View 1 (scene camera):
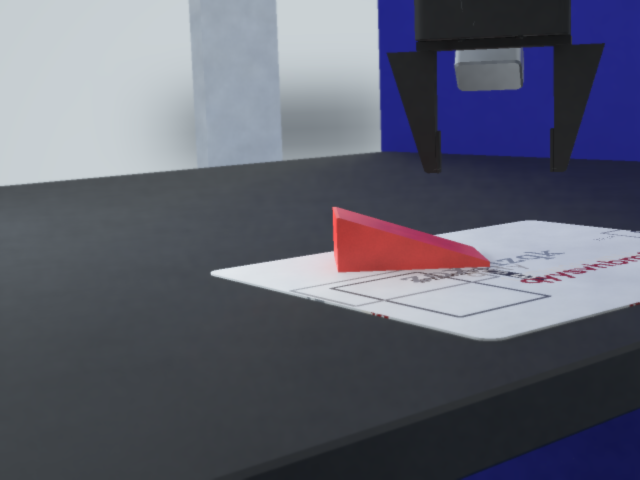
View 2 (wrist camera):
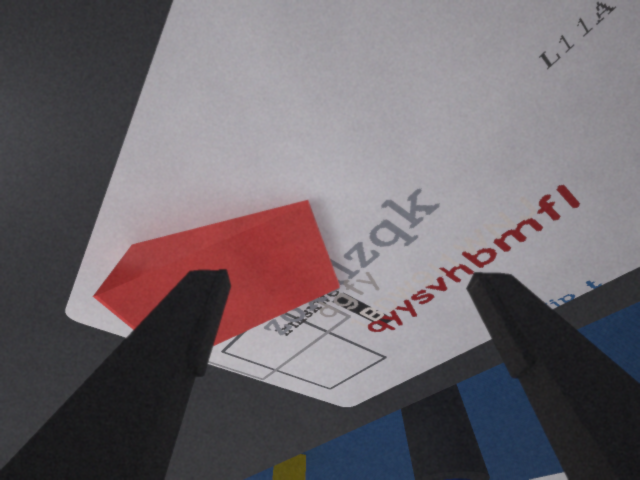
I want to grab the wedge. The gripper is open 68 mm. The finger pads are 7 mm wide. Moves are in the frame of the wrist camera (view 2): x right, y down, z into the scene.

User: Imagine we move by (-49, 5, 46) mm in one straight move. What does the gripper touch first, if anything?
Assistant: The wedge

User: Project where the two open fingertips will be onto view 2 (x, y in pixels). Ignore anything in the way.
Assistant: (149, 275) and (304, 277)

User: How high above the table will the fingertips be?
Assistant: 18 mm

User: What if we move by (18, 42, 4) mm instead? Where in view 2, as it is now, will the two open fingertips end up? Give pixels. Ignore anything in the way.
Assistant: (293, 416) and (521, 416)

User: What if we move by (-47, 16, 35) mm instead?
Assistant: (140, 305) and (310, 306)

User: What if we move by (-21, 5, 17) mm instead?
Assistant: (184, 284) and (383, 286)

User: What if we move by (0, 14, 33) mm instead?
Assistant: (255, 301) and (426, 302)

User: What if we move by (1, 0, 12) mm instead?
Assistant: (245, 272) and (454, 274)

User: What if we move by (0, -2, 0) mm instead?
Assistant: (229, 271) and (469, 273)

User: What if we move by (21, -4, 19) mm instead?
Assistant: (306, 257) and (501, 259)
